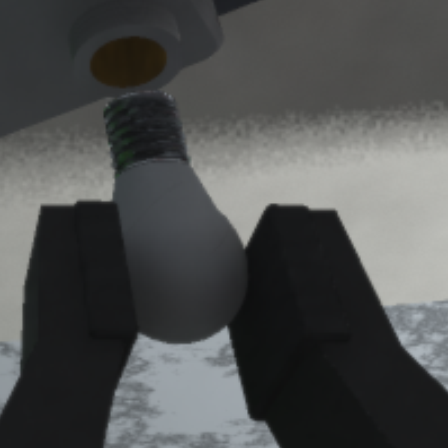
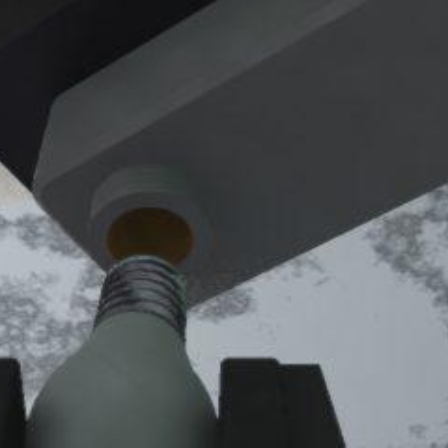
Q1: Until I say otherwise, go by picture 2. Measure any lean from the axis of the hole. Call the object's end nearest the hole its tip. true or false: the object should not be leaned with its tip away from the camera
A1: true
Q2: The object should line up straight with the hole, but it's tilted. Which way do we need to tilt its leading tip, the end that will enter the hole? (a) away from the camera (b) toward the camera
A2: b
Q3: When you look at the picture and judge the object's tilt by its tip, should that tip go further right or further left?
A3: The tip should go further left.
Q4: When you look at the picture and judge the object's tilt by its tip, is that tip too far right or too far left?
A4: The tip is too far right.
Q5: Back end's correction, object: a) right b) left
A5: a
